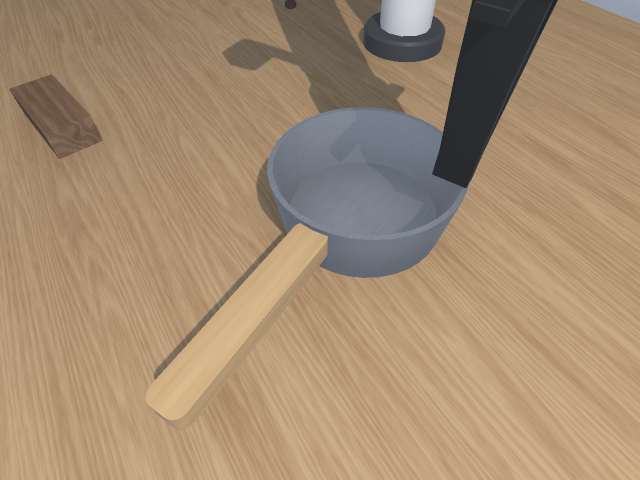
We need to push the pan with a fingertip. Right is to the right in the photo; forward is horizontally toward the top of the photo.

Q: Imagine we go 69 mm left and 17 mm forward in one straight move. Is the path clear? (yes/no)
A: yes
